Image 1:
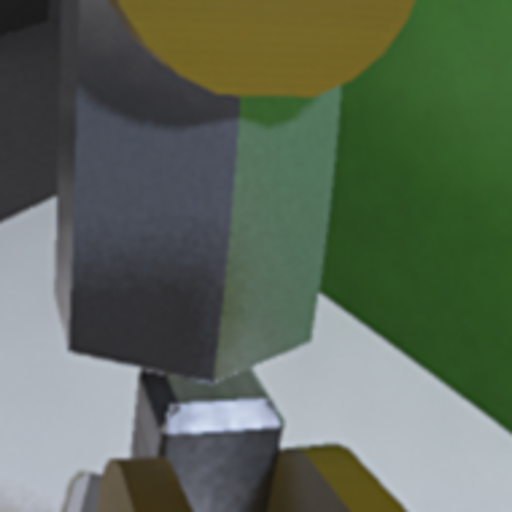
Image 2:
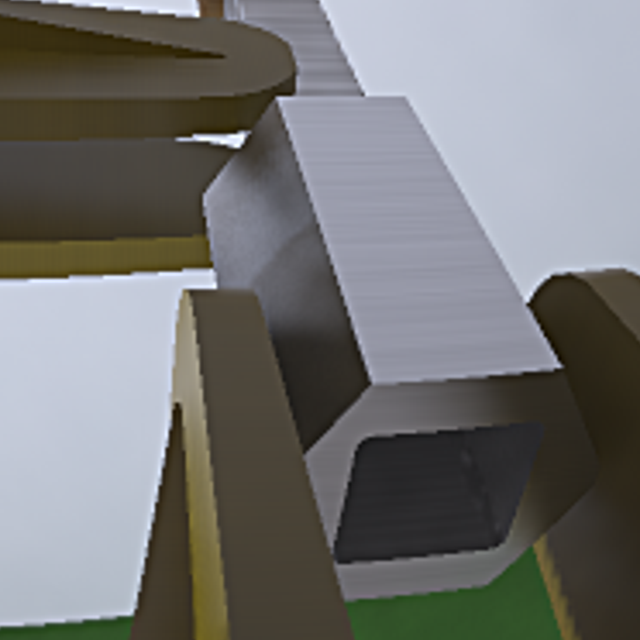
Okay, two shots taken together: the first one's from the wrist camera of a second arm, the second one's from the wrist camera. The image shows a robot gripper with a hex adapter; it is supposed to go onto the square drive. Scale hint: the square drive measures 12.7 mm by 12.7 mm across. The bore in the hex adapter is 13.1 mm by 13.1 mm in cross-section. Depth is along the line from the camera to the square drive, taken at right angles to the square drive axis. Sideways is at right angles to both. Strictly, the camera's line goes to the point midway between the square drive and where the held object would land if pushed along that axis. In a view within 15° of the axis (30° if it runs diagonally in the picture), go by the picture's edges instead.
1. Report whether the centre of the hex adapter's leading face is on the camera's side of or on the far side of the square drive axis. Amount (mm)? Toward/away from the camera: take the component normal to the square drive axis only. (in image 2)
camera's side, 5.0 mm

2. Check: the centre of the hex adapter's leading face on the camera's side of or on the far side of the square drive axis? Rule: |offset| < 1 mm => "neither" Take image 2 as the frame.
camera's side

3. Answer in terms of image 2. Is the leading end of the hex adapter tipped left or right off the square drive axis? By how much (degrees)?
left, 0.9°

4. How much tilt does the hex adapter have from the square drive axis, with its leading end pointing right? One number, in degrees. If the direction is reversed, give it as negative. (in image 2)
-0.9

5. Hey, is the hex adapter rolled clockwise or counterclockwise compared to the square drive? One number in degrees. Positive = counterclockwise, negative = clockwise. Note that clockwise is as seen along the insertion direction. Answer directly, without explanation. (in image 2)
0.1

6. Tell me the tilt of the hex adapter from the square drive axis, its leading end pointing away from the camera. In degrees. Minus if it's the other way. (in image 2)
-0.5
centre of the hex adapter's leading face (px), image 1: (177, 320)
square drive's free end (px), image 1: (211, 379)
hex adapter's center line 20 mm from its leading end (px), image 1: (193, 108)
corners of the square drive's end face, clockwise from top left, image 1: (150, 357), (245, 353), (276, 403), (171, 409)
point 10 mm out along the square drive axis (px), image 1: (222, 288)
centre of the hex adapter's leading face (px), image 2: (328, 194)
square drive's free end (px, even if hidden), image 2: (327, 195)
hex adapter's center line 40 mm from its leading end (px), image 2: (429, 476)
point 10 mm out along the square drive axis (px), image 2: (344, 245)
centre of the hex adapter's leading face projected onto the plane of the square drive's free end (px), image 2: (316, 158)
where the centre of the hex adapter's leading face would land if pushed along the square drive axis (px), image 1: (170, 390)

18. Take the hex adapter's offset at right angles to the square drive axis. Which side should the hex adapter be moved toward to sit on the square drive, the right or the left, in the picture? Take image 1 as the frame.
right
